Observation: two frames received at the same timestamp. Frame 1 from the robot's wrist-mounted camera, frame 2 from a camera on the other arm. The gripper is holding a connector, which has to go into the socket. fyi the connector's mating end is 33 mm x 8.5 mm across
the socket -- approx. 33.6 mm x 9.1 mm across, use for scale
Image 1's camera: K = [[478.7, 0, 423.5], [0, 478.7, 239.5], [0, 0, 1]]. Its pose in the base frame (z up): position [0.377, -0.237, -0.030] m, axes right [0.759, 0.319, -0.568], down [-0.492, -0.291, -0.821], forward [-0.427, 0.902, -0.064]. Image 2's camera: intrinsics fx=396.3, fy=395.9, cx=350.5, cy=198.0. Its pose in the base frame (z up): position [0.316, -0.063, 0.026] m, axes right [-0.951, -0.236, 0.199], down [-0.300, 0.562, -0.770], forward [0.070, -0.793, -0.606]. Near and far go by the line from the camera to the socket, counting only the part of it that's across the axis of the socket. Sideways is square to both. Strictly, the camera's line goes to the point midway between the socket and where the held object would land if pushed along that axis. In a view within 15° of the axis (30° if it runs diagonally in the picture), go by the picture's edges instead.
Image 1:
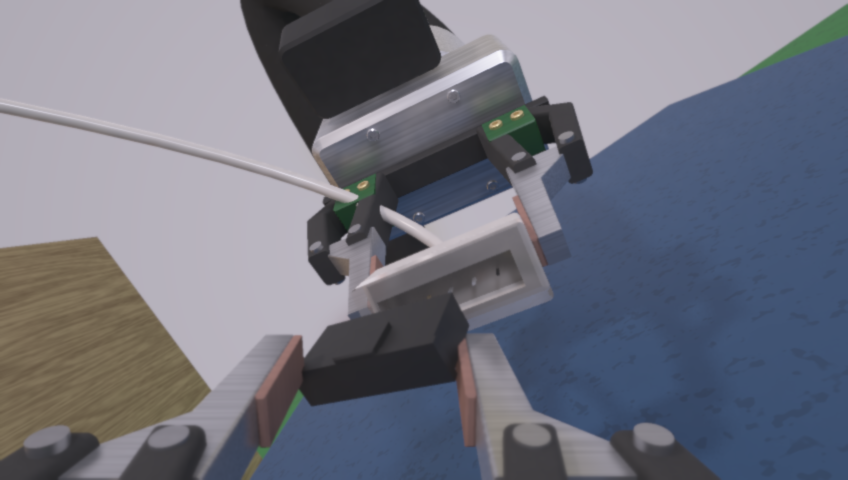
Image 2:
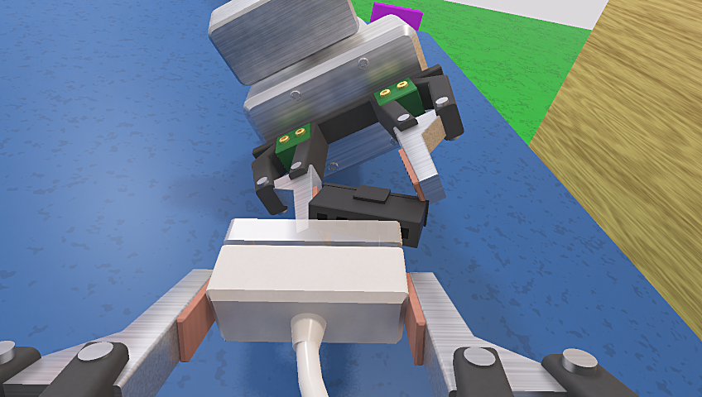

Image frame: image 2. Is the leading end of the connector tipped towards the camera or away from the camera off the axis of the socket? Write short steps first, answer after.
Leading end at [361, 225]
10 mm back along its center line: [369, 211]
If it were straight, that would be at [361, 203]
The difference has a component of 5.9 px away from the camera
At about 2.46 px/mm, that's 5.9 / 2.46 = 2.4 mm
Its back end leans asin(2.4 / 10) = 14° that way, so its leading end points towards the camera
Answer: Towards
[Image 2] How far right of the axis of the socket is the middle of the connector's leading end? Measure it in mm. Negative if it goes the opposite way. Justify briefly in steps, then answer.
Leading end at [361, 225], socket at [316, 245]
Gap along the axis ≈ 8.2 mm
Pushed straight in, it lands at [361, 246]
Its miss has a component of 45.0 px right
Scale that way ≈ 3.68 px/mm
Offset = 45.0 / 3.68 = 12.2 mm
Answer: 12.2
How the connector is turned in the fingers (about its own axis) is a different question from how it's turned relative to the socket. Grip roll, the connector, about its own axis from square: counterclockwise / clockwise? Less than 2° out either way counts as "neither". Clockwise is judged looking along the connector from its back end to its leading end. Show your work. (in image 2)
Across its leading end, its midline runs from [308, 216] to [418, 235]
Square in the fingers, that would run from [313, 239] to [414, 210]
So it's rolled about 28° counterclockwise
Answer: Counterclockwise
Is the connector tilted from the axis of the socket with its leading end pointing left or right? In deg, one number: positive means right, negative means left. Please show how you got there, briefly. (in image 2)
Leading end at [361, 225]
10 mm back along its center line: [369, 211]
If it were straight, that would be at [361, 203]
The difference has a component of 9.3 px right
At about 3.24 px/mm, that's 9.3 / 3.24 = 2.9 mm
Its back end leans asin(2.9 / 10) = 17° that way, so its leading end points left
Answer: -17
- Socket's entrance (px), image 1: [449, 294]
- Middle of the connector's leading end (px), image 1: [394, 324]
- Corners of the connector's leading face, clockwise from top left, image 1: [328, 325], [452, 291], [470, 324], [346, 352]
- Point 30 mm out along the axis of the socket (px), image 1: [433, 340]
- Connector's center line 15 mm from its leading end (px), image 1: [368, 372]
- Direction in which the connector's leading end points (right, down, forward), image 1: [0.29, -0.47, 0.84]
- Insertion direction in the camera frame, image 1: [0.14, -0.15, 0.98]
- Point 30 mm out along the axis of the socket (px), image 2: [323, 179]
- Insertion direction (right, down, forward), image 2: [-0.01, 0.64, -0.77]
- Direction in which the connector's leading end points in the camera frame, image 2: [-0.28, 0.39, -0.87]
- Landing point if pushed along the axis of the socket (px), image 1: [402, 313]
